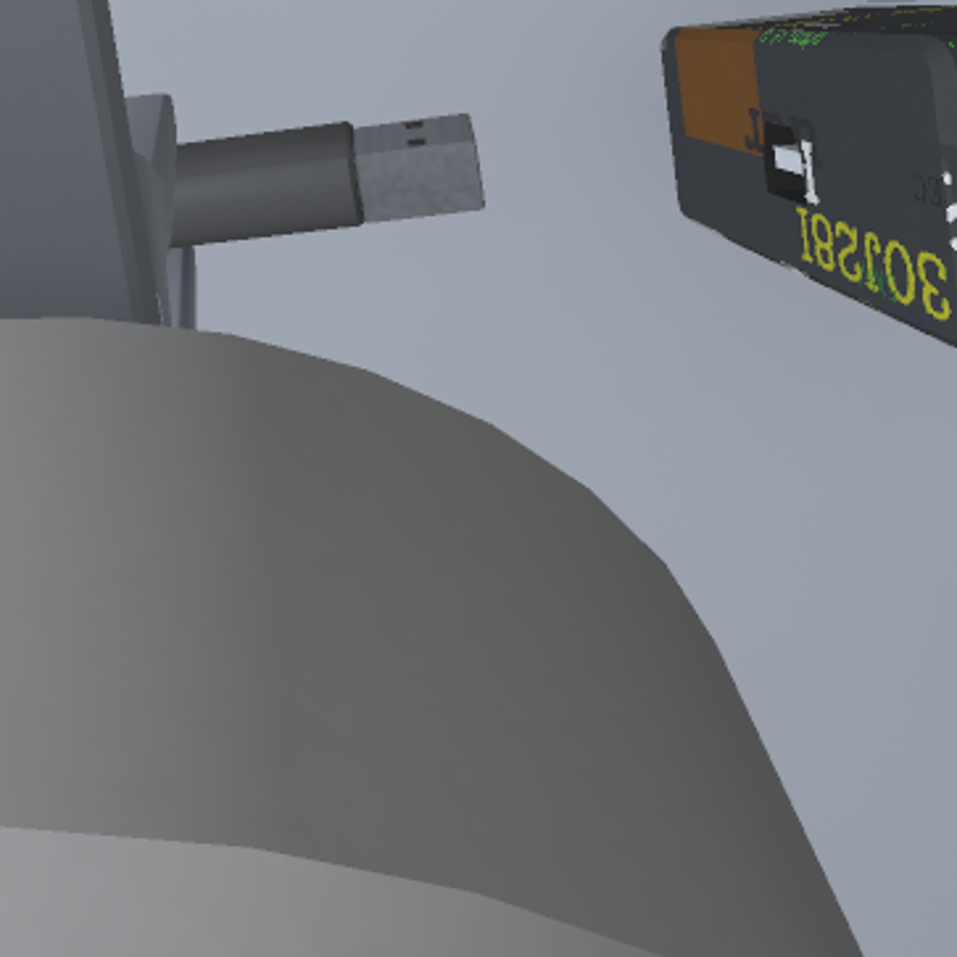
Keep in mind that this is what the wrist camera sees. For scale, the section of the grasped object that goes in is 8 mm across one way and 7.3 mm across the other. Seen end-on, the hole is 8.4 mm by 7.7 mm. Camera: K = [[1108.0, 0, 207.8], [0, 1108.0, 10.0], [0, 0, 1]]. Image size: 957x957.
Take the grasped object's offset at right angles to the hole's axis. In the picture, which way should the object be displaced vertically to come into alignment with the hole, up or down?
Down

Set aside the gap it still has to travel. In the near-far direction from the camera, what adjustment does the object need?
Move it farther from the camera.

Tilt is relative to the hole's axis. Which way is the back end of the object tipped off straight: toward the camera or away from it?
The back end is tipped away from the camera.

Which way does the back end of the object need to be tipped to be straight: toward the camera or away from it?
The back end needs to be tipped toward the camera.

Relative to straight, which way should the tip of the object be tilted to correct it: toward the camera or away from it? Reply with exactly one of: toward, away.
away
